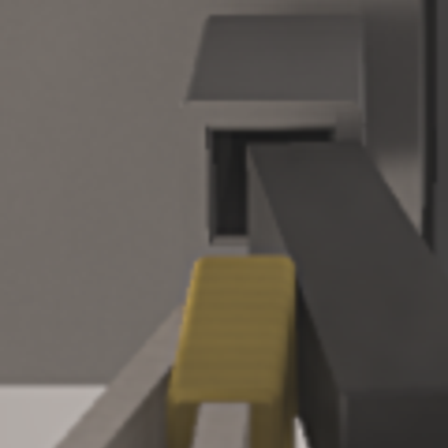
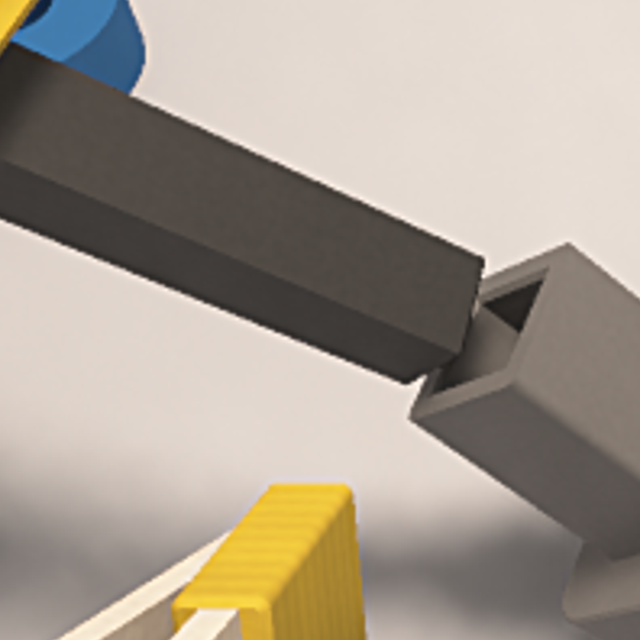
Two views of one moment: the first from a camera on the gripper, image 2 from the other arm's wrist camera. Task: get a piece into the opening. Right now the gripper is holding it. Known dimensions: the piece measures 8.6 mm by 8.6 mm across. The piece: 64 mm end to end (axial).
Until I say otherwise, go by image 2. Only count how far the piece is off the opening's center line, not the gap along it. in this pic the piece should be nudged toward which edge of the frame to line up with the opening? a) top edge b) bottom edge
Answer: a
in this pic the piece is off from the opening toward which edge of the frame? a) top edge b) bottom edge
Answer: b
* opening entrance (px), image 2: (489, 331)
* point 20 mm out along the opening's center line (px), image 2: (286, 180)
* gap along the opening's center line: 2.2 mm
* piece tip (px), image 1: (303, 197)
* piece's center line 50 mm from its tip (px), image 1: (391, 390)
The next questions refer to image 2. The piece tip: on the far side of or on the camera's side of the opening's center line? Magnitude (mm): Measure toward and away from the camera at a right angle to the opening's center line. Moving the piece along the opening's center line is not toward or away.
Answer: far side, 2.2 mm
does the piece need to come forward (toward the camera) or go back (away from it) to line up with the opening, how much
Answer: forward, 2.2 mm
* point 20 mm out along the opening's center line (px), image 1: (257, 293)
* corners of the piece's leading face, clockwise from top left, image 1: (246, 143), (359, 139), (360, 249), (248, 254)
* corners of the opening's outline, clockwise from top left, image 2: (475, 300), (544, 272), (504, 364), (434, 390)
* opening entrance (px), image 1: (271, 186)
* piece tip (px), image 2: (448, 323)
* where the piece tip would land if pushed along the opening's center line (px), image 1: (304, 186)
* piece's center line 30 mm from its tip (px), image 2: (77, 162)
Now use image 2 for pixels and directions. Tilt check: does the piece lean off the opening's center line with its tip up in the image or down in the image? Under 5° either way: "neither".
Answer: up
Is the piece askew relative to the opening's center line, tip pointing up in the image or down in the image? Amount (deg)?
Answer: up, 12°
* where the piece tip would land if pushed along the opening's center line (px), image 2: (469, 339)
